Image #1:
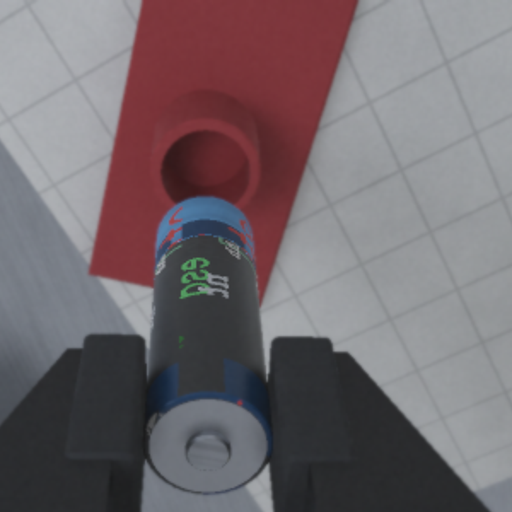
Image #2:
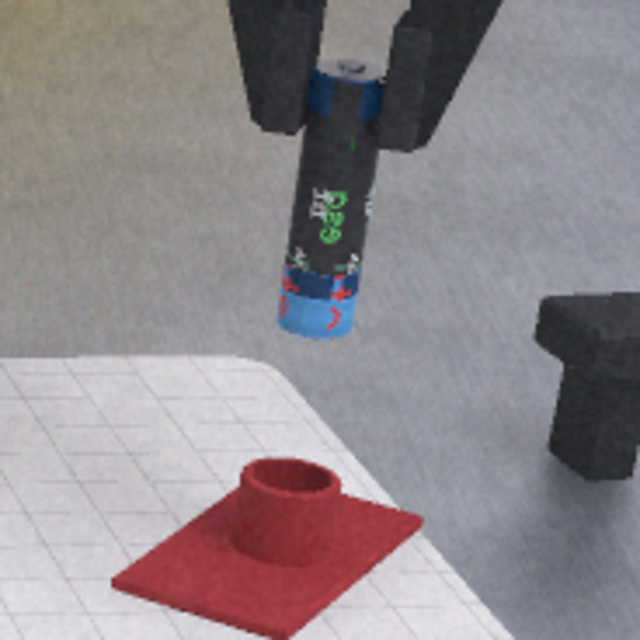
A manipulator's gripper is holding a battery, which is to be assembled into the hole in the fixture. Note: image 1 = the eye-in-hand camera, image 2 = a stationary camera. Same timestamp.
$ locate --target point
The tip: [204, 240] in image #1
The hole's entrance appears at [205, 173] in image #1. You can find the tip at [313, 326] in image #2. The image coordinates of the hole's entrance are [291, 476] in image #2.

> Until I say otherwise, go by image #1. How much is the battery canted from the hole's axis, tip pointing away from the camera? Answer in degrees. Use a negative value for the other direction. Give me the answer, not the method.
1
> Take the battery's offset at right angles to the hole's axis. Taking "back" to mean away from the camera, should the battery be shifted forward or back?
back
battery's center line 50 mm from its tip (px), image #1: [208, 447]
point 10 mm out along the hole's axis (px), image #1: [205, 197]
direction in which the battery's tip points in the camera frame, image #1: [-0.01, -0.59, 0.81]
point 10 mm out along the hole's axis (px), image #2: [299, 429]
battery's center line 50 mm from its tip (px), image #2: [351, 69]
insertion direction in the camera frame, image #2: [-0.05, 0.88, 0.47]
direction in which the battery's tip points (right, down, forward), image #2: [-0.04, 0.88, 0.48]
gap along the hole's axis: 32 mm
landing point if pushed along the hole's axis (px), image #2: [288, 482]
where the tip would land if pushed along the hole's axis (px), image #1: [205, 155]
